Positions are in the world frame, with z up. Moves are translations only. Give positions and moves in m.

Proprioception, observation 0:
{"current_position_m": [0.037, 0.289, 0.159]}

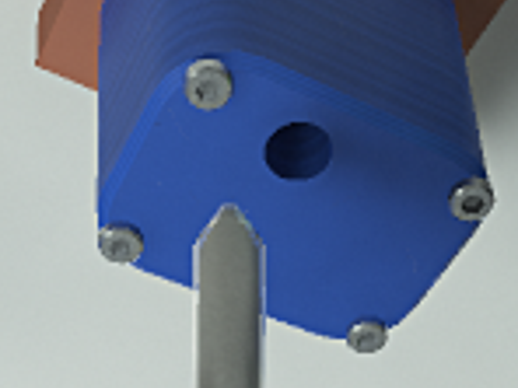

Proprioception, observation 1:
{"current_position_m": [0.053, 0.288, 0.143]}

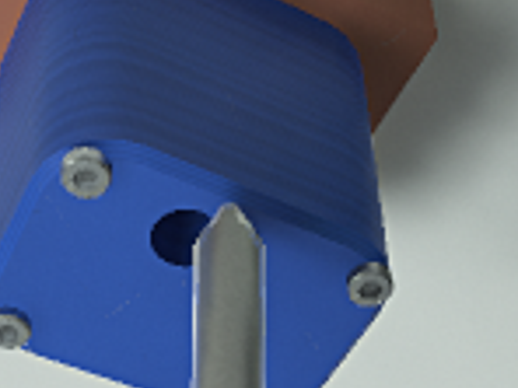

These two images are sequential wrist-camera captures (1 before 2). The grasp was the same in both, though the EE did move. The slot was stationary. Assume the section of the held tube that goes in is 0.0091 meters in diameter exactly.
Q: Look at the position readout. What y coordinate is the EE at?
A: 0.288
